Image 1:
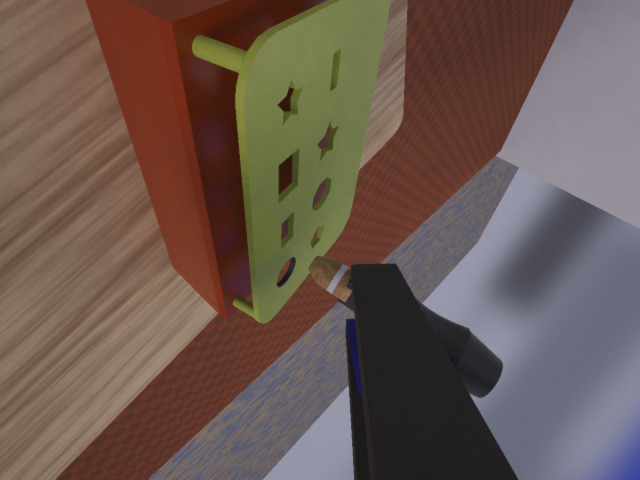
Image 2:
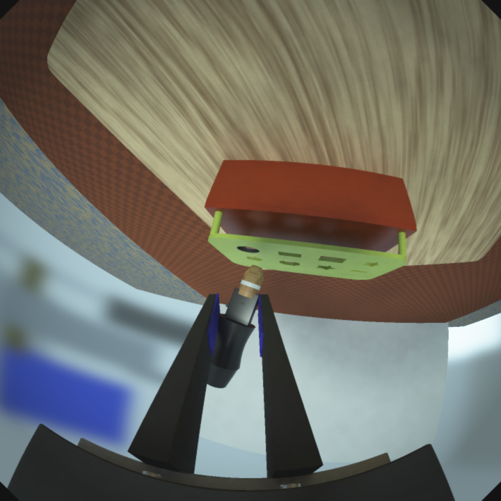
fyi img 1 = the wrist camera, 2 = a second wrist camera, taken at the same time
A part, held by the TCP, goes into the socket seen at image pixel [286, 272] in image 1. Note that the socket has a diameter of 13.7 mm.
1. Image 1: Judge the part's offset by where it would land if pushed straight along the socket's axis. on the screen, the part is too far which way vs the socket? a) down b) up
b

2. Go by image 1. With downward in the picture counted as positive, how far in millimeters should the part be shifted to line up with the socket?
+8.8 mm

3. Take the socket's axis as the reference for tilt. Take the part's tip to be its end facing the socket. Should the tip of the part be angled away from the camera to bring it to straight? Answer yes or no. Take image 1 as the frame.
yes

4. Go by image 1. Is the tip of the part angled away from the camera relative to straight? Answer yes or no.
no

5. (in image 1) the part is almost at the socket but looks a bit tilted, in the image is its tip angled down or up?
its tip is angled up.

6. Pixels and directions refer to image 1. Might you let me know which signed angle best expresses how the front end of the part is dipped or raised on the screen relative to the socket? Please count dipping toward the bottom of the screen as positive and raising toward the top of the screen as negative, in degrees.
-5°
